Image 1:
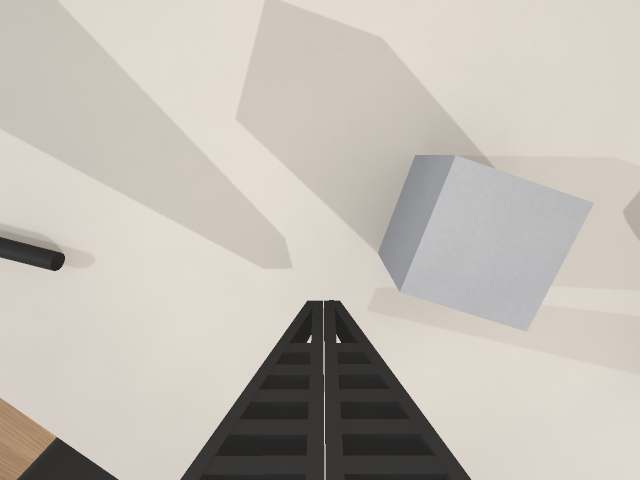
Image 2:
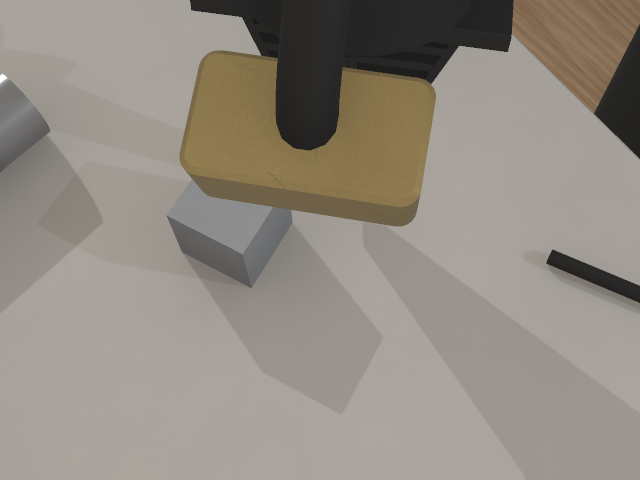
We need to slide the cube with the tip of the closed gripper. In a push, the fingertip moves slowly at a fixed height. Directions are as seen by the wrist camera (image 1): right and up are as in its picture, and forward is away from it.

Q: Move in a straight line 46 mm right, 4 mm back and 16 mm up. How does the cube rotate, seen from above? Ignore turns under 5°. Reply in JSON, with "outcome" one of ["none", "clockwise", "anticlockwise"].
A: {"outcome": "anticlockwise"}

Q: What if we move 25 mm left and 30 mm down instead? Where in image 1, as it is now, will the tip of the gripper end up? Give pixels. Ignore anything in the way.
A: [234, 416]

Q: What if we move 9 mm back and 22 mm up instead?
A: [324, 236]

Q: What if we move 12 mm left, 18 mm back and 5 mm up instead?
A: [273, 305]
